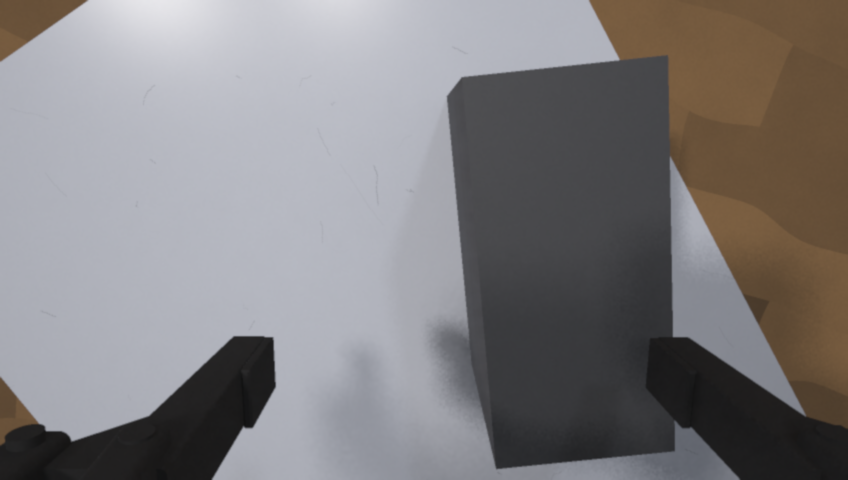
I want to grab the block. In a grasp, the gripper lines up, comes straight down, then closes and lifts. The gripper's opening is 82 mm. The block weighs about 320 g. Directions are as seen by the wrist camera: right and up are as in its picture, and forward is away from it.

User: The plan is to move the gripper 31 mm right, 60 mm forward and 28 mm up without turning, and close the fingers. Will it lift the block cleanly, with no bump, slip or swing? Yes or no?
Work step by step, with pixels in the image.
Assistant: Open fingertips: (419, 235) and (667, 236)
Their height above the table: 27 mm
Way in: clear.
The fingers overlap it by 42 mm from their tips.
Width at the pads: 50 mm
Once gripped, the pads press on it about 5° from head-on.
Weight: about 320 g
Center of mass: (545, 249), 3 mm horizontally from the middle of where it's gripped
The pads can hold that.
Answer: Yes

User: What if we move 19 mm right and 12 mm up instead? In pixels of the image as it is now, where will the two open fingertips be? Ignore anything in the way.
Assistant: (363, 306) and (734, 307)

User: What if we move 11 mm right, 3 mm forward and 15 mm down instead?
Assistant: (327, 424) and (690, 424)

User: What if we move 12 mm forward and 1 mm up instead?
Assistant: (288, 346) and (626, 347)

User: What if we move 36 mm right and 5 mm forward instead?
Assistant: (438, 357) and (794, 358)

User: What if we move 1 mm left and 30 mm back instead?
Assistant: (221, 401) and (714, 402)

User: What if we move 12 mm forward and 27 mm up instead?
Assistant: (288, 238) and (627, 240)

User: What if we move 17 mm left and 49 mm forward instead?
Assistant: (263, 326) and (528, 327)

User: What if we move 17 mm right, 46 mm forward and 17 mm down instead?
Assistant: (372, 383) and (641, 384)
